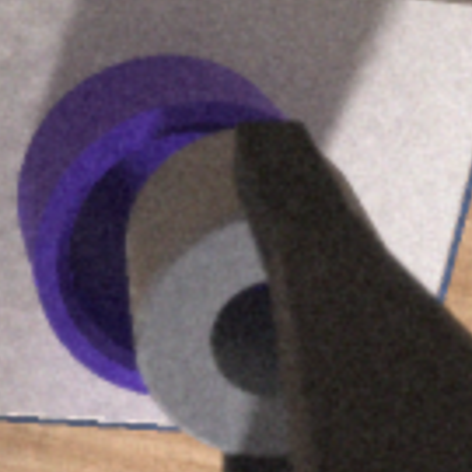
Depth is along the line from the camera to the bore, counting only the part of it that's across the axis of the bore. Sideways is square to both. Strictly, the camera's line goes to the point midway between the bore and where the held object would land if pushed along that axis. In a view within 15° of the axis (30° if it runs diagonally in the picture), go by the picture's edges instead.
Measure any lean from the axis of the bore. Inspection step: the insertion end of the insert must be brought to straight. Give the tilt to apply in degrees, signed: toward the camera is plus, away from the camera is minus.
5°

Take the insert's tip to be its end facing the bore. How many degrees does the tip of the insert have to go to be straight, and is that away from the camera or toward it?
5°, toward the camera

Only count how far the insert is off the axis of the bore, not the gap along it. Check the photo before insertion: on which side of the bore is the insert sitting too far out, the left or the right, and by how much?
The right, 6 mm

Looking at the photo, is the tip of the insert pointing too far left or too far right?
It's pointing too far right.

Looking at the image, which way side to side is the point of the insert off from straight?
Right

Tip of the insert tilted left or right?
Right
